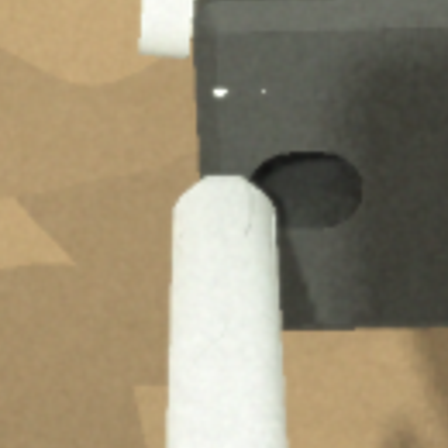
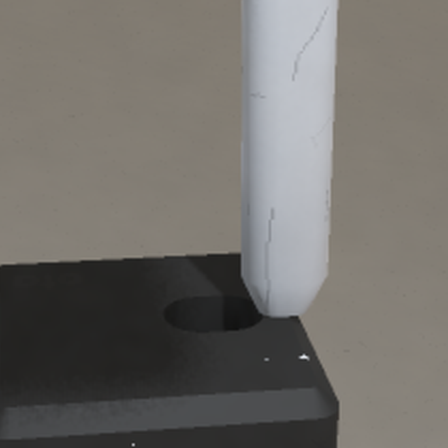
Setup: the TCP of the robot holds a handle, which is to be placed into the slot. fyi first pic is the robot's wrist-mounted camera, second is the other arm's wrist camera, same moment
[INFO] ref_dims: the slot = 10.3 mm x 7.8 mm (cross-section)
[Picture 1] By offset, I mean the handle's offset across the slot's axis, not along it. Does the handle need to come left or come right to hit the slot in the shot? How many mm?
Right, 7.2 mm
